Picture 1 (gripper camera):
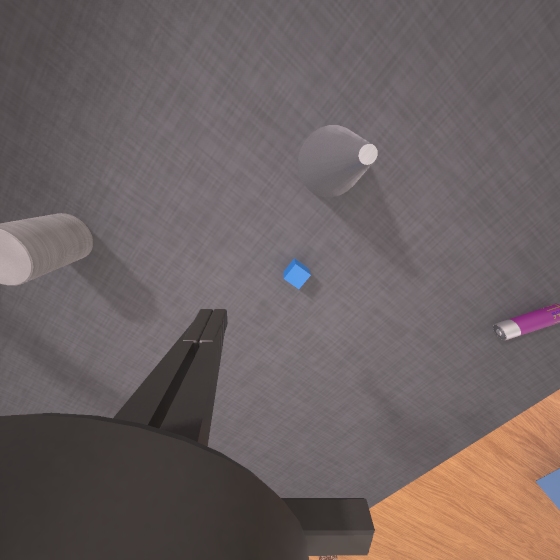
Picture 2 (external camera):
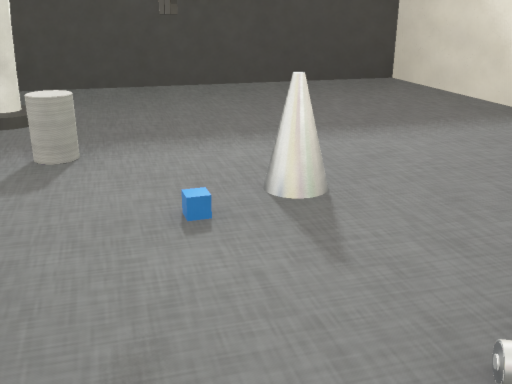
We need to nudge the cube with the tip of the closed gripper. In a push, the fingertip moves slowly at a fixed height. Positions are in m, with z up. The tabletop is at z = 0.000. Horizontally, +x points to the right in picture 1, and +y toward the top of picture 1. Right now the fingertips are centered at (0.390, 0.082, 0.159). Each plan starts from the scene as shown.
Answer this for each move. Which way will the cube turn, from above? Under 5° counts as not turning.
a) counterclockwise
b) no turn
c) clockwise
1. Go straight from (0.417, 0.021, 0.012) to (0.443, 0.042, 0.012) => a
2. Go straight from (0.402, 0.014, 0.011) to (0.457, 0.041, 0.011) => a
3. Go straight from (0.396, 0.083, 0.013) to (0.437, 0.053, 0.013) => b
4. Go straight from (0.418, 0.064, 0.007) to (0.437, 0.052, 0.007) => b
